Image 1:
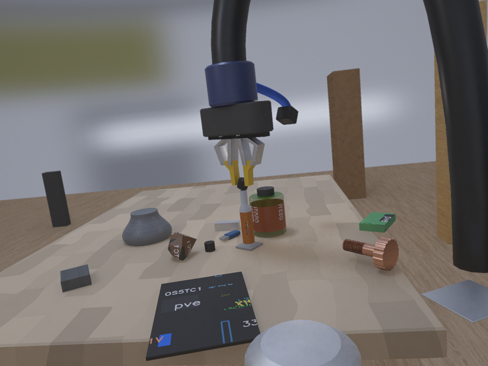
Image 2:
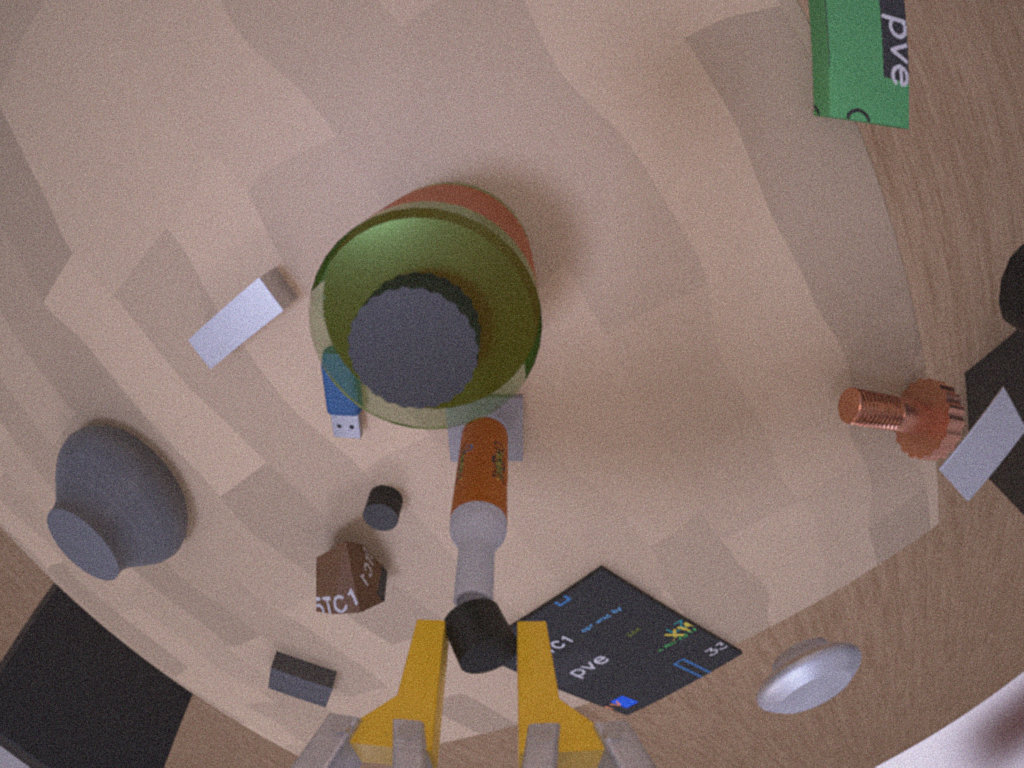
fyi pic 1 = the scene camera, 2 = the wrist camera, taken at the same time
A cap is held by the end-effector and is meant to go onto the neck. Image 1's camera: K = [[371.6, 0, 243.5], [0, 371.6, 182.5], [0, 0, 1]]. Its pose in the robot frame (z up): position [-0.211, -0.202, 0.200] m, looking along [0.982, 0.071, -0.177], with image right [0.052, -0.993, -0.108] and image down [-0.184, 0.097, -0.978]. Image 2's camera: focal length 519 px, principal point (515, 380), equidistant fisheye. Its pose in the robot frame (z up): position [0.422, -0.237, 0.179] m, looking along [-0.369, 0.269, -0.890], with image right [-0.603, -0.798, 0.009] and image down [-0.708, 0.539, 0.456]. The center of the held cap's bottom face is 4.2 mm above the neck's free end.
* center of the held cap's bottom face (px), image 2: (471, 617)
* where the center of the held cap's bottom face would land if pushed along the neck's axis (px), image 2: (471, 605)
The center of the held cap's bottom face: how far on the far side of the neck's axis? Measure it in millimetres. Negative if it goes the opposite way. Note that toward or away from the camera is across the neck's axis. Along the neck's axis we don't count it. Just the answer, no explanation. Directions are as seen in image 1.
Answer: -1
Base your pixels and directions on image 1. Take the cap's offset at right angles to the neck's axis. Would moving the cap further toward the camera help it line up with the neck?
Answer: No
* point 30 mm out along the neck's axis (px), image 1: (241, 170)
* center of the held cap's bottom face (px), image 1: (242, 187)
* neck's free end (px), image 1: (243, 190)
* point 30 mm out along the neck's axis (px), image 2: (467, 698)
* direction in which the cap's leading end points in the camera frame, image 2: [-0.40, -0.43, 0.81]
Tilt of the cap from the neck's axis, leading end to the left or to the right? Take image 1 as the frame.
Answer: left
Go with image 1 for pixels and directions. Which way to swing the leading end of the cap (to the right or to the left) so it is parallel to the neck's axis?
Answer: right
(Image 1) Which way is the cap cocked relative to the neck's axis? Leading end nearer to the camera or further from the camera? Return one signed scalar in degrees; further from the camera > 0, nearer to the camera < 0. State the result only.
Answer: 16
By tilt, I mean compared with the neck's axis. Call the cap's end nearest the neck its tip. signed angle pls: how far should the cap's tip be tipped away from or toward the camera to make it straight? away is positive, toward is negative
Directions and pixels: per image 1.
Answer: -16°
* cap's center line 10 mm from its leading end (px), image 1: (243, 181)
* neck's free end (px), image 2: (473, 602)
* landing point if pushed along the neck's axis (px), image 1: (242, 190)
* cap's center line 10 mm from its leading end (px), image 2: (484, 645)
